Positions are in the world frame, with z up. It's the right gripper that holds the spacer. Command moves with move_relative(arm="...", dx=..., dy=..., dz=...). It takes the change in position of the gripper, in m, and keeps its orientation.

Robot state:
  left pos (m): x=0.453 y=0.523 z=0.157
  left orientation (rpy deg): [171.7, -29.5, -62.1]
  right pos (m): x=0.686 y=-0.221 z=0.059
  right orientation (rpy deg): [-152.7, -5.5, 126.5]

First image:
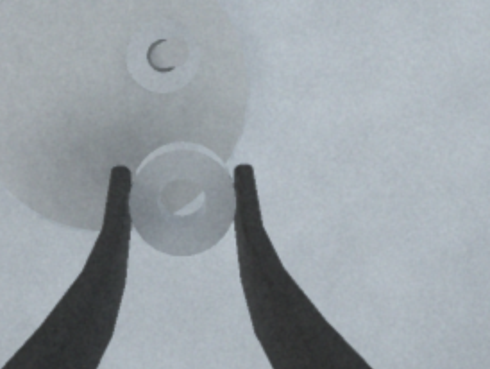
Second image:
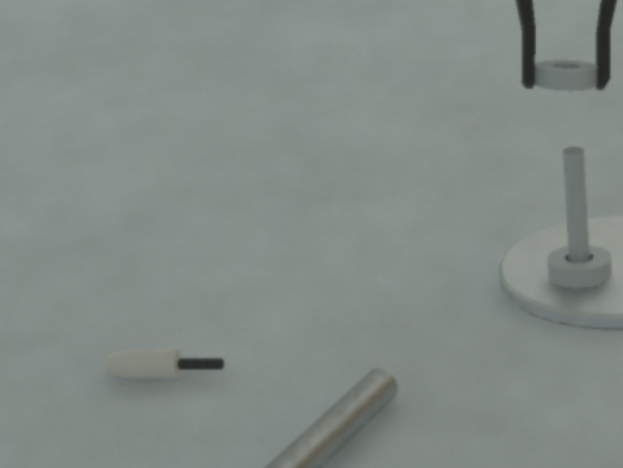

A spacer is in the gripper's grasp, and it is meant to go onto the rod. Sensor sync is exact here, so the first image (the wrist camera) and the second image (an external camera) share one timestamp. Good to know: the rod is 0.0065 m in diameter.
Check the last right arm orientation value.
[-152.7, -5.5, 126.5]
